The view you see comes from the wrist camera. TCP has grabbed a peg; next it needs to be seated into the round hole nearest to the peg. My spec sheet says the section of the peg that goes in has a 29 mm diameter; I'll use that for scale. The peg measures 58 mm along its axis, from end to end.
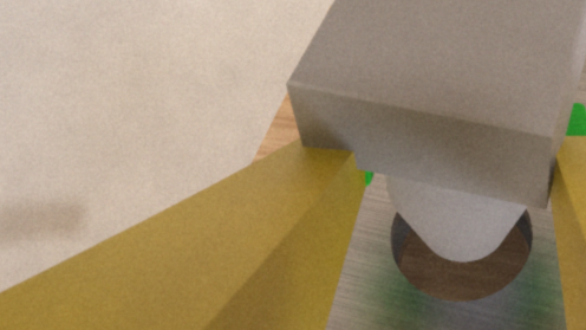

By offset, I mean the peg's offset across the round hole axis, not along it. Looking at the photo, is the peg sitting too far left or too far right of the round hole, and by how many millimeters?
Too far right, 1 mm
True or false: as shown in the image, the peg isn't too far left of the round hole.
True
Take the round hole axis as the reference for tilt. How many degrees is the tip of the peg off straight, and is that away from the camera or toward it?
6°, toward the camera
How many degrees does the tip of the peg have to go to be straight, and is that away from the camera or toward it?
6°, away from the camera
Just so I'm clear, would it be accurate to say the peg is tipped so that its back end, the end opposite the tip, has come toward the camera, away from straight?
No
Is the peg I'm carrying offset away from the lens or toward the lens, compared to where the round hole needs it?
It's offset away from the lens.
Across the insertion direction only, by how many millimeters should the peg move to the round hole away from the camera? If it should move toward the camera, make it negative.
-1 mm
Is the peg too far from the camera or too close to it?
Too far from the camera, by 1 mm.
